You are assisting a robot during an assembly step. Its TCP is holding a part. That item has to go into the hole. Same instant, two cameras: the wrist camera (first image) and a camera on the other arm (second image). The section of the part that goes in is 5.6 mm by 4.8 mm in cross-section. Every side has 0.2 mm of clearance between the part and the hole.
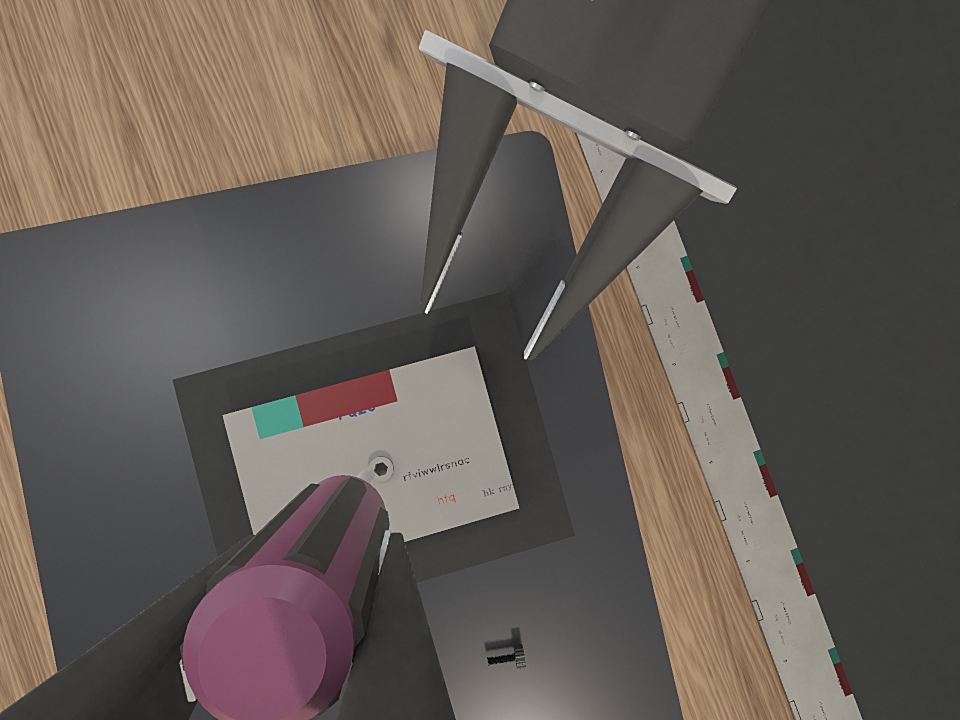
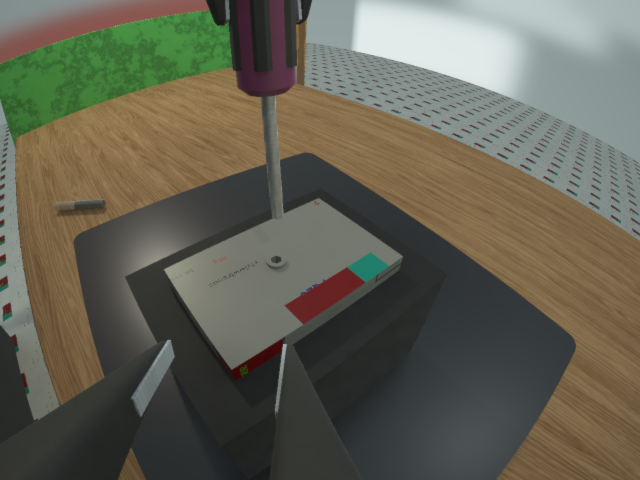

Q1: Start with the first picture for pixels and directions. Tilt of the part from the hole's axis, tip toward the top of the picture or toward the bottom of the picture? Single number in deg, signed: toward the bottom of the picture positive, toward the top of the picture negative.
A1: -1.2
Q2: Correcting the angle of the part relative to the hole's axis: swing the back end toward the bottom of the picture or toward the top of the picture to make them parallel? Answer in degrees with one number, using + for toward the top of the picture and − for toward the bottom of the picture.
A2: 1.2
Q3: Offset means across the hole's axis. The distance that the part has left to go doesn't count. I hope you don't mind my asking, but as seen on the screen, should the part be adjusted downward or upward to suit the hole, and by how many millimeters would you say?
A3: Downward, 2.9 mm
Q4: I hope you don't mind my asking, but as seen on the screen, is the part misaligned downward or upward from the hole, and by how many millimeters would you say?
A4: Upward, 2.9 mm
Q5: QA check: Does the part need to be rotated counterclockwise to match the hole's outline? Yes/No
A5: Yes
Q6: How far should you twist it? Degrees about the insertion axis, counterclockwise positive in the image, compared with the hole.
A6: +14.6
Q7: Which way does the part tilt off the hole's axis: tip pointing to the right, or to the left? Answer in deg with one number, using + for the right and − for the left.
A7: -3.0
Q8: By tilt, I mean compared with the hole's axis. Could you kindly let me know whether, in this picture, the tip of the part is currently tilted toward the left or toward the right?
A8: The tip is tilted toward the left.
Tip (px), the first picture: (368, 473)
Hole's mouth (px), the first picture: (380, 469)
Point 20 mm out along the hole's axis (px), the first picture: (373, 477)
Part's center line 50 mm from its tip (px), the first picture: (348, 508)
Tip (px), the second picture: (278, 216)
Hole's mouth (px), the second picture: (276, 259)
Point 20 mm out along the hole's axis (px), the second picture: (274, 229)
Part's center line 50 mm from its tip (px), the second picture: (268, 110)
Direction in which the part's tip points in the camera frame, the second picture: [0.01, 0.75, 0.66]
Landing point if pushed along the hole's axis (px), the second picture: (279, 262)
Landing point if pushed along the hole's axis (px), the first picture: (379, 462)
